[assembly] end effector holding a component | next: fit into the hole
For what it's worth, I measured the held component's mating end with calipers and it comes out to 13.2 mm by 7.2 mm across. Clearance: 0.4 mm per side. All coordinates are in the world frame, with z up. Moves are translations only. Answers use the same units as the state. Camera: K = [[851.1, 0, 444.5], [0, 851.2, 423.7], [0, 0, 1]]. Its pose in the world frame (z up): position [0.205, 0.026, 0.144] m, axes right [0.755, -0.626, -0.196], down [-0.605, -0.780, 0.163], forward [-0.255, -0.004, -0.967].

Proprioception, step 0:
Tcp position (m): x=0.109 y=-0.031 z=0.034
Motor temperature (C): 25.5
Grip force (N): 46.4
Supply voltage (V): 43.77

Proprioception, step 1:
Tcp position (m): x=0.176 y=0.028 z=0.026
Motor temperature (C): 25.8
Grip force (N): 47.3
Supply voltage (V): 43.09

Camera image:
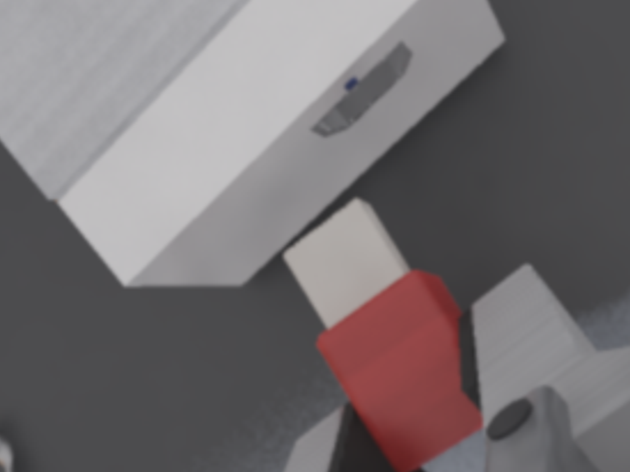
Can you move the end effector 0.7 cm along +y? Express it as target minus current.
x=0.000 y=0.007 z=0.000
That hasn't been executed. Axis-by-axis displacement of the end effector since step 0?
x=0.067 y=0.059 z=-0.008
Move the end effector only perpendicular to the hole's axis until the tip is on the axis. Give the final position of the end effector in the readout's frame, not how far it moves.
x=0.192 y=0.028 z=0.028
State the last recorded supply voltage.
43.09 V
